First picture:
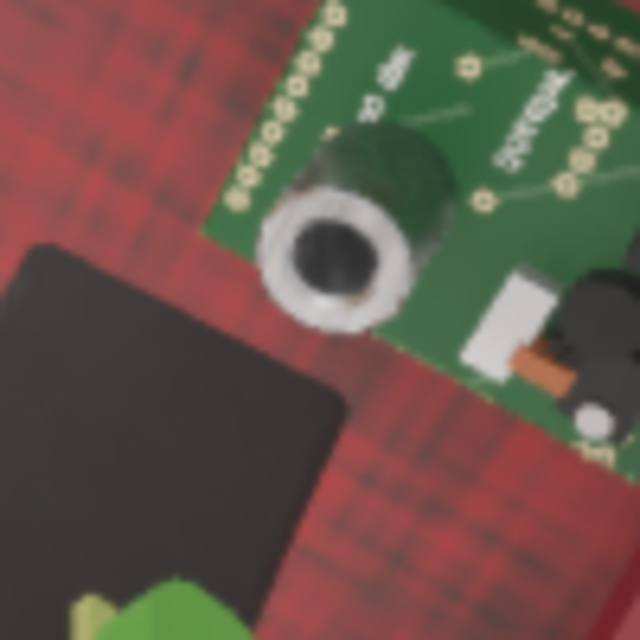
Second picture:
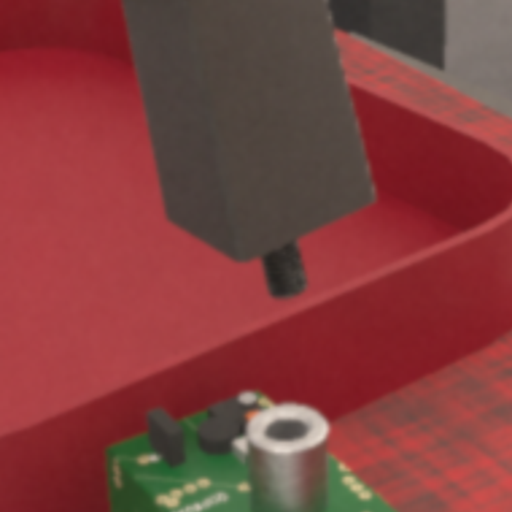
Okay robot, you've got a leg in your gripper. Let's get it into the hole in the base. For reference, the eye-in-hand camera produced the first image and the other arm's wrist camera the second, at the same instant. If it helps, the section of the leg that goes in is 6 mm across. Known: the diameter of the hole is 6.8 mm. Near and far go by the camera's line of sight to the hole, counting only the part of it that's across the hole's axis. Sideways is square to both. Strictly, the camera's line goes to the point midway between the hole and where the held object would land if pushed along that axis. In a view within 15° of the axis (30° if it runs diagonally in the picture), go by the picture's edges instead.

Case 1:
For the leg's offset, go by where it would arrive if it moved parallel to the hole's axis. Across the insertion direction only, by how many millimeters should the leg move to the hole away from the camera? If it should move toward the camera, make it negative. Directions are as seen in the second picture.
+6 mm
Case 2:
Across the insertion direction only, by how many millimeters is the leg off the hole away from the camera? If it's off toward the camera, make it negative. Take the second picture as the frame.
-6 mm
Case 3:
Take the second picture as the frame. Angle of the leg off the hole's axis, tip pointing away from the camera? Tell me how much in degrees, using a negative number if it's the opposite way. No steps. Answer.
-1
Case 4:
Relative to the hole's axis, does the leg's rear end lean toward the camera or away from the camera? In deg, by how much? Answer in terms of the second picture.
Away, 1°
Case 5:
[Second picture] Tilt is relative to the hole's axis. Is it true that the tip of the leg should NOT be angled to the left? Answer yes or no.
no
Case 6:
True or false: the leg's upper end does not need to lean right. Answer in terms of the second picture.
false
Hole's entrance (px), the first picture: [331, 264]
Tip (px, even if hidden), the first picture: [161, 371]
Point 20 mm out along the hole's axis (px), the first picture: [247, 386]
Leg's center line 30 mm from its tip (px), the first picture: [55, 582]
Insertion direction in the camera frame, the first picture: [0.46, -0.48, 0.75]
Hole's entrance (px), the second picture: [286, 426]
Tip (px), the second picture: [288, 289]
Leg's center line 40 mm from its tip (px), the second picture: [228, 27]
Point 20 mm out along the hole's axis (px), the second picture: [282, 311]
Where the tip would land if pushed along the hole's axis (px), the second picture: [293, 447]
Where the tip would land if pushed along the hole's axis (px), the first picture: [282, 209]
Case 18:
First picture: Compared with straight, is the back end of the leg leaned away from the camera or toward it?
Toward the camera
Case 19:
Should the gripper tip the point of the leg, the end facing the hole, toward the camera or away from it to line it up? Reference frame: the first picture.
Toward the camera
